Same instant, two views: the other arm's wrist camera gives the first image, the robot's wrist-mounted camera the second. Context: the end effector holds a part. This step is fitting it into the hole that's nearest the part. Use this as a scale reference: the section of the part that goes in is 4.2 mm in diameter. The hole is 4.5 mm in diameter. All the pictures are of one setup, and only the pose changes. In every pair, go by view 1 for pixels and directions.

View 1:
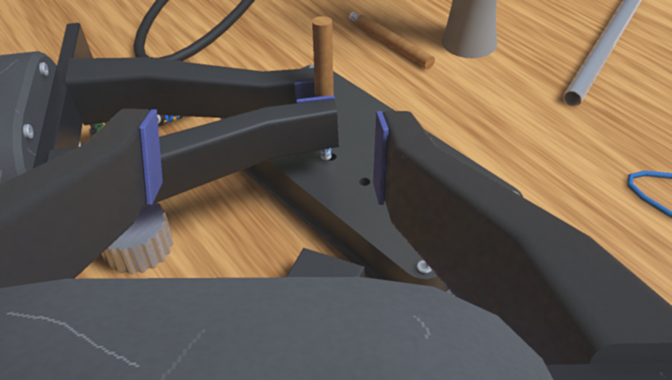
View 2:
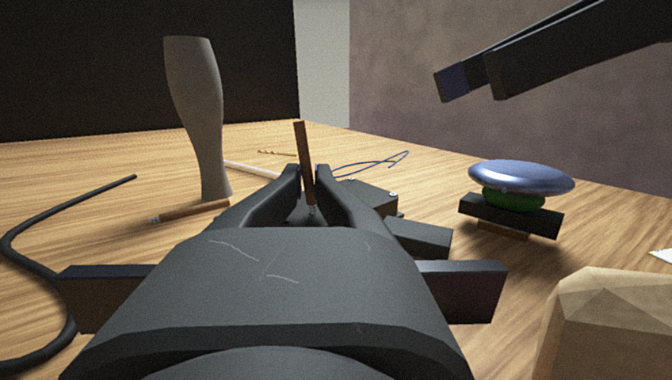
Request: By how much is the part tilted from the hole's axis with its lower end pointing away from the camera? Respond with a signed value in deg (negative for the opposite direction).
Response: -6
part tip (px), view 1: [325, 156]
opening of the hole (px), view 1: [331, 156]
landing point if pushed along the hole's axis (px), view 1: [326, 159]
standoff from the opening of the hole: 1.4 mm

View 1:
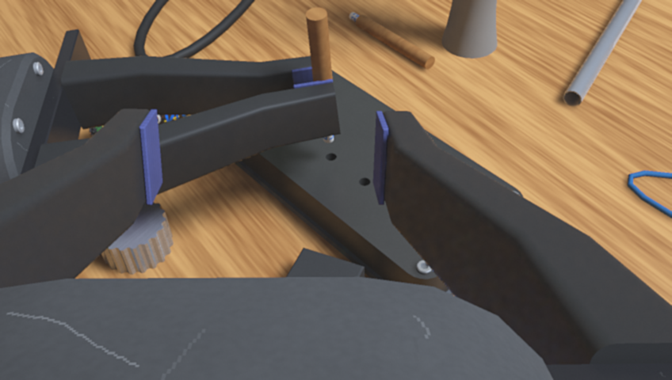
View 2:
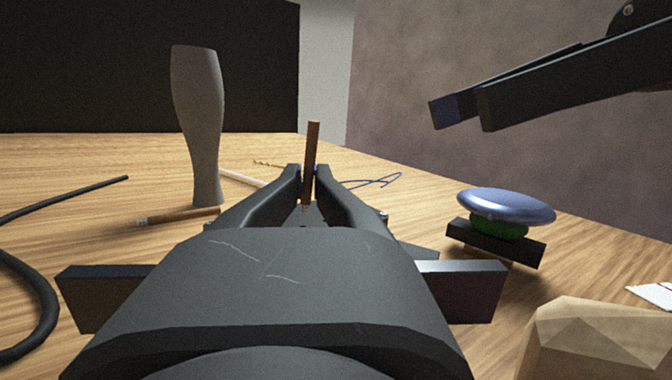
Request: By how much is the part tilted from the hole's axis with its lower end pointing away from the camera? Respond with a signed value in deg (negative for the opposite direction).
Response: 4
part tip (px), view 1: [328, 139]
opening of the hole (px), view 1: [331, 156]
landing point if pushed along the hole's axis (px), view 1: [329, 158]
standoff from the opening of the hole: 10.6 mm

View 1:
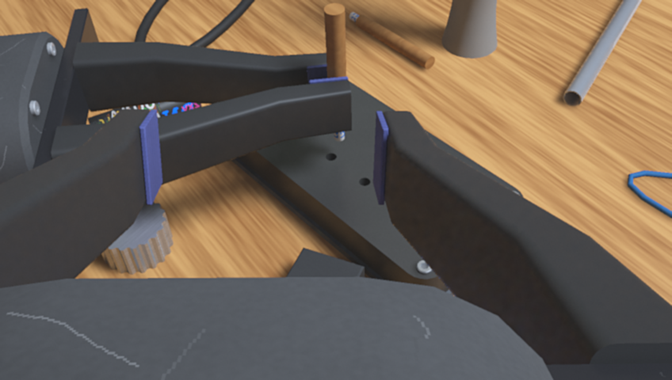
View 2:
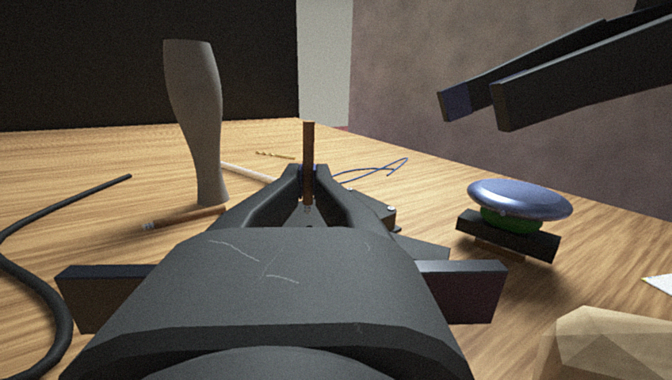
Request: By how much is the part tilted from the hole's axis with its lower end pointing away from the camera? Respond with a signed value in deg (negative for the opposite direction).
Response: 2
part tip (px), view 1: [339, 138]
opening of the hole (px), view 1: [331, 156]
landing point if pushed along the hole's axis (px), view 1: [339, 153]
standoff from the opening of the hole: 8.7 mm

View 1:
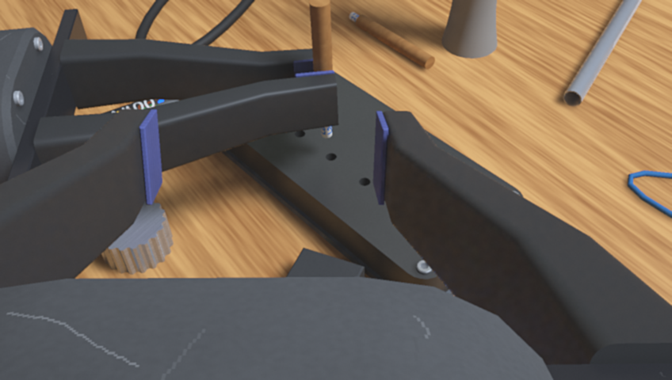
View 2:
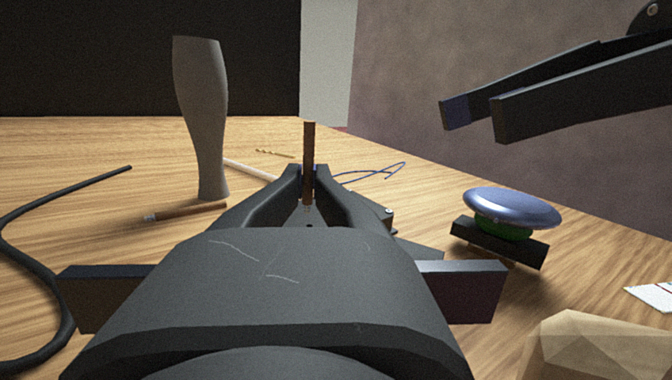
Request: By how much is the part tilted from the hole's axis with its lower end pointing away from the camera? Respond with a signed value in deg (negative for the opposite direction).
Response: 0
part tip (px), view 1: [326, 134]
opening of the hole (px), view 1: [331, 156]
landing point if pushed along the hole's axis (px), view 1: [327, 153]
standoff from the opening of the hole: 10.5 mm

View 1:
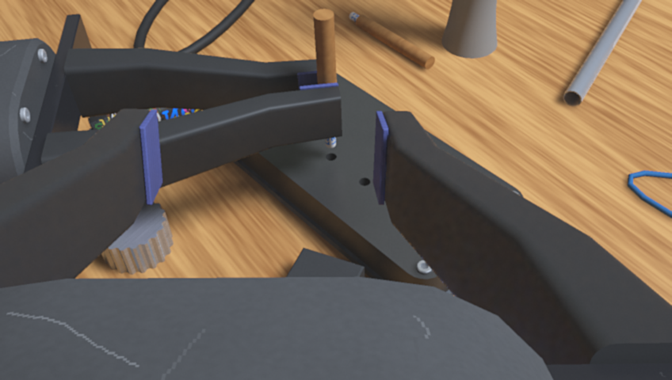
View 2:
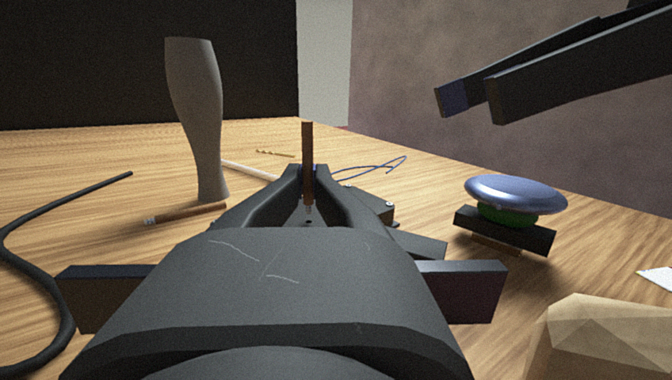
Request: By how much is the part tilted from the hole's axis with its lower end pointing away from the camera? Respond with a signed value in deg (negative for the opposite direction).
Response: 0
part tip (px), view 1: [330, 144]
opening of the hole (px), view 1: [331, 156]
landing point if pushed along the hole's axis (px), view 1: [331, 156]
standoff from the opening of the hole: 6.7 mm
